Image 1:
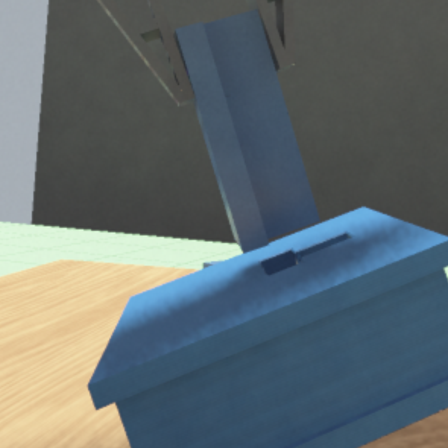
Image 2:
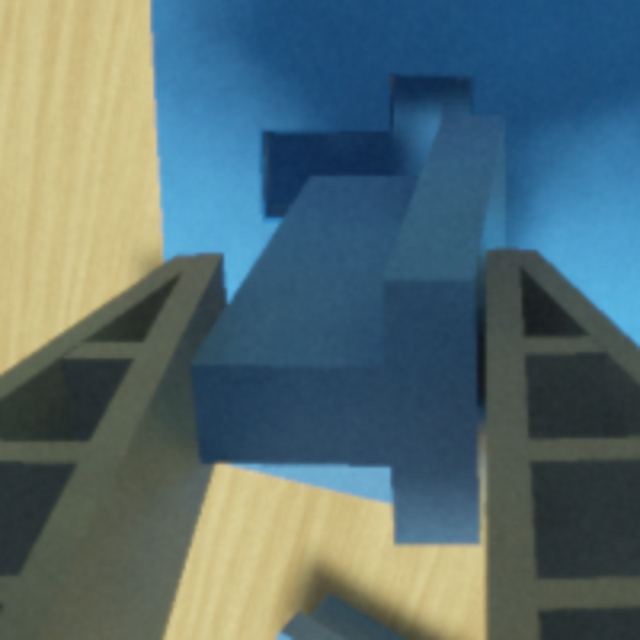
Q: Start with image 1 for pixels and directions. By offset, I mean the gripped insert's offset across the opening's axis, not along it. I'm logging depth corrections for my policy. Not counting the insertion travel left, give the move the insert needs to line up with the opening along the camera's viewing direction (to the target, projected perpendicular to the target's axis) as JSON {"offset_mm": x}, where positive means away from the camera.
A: {"offset_mm": -1}
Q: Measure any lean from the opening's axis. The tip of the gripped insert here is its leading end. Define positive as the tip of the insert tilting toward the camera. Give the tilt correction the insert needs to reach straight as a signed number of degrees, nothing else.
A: 4
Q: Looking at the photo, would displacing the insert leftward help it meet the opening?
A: No
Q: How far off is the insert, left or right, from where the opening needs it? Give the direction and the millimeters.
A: 6 mm left
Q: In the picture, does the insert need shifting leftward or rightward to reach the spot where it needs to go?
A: It needs shifting rightward.
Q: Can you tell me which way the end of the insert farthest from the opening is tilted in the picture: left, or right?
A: Right
